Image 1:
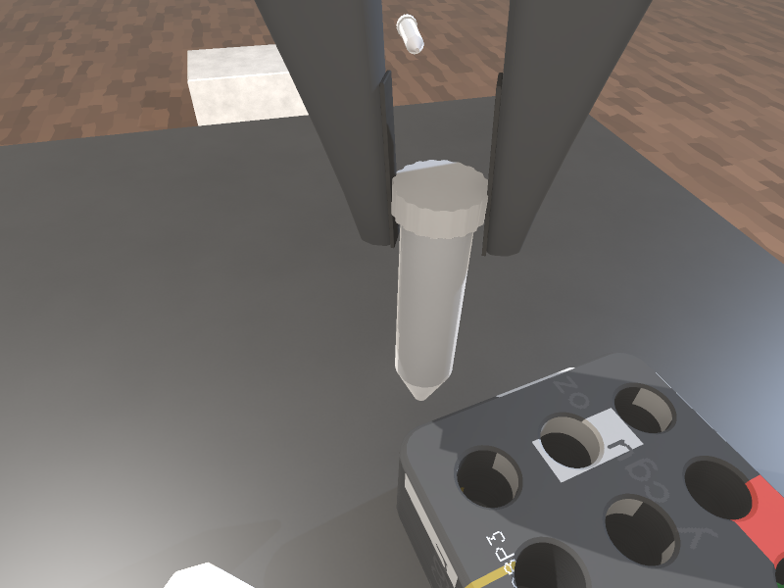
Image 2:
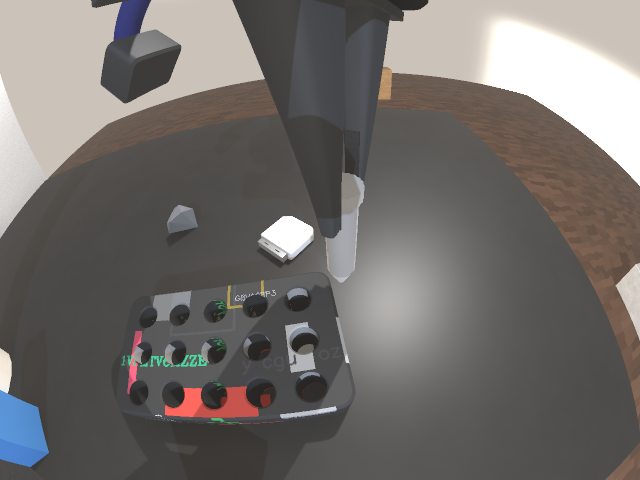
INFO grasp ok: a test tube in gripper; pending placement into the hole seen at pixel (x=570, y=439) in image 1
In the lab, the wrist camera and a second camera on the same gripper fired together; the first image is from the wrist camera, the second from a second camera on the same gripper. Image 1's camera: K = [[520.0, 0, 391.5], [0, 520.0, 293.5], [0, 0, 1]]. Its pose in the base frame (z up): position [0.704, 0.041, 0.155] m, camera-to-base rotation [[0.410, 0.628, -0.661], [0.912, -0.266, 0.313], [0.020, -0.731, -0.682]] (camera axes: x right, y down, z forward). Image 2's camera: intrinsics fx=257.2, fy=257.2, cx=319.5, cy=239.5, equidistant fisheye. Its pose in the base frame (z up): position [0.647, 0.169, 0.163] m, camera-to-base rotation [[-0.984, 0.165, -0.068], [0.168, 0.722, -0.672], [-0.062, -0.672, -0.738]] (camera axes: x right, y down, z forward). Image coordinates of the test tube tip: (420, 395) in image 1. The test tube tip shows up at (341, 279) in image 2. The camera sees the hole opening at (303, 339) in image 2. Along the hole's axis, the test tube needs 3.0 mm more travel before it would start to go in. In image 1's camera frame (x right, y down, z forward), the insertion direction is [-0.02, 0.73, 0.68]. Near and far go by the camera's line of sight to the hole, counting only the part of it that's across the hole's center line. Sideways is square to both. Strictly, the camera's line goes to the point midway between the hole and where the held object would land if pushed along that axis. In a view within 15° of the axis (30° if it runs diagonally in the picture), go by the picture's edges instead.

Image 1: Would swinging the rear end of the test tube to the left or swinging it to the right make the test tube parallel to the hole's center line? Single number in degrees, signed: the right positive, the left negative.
0
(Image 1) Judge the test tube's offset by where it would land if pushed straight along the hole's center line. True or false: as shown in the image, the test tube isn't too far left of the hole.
False
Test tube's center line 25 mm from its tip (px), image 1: (426, 334)
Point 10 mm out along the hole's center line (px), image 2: (301, 332)
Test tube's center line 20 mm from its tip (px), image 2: (341, 259)
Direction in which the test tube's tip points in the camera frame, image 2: [0.06, 0.67, 0.74]
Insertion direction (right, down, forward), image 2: [0.06, 0.67, 0.74]
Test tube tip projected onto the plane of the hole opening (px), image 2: (341, 282)
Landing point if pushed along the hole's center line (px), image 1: (420, 401)
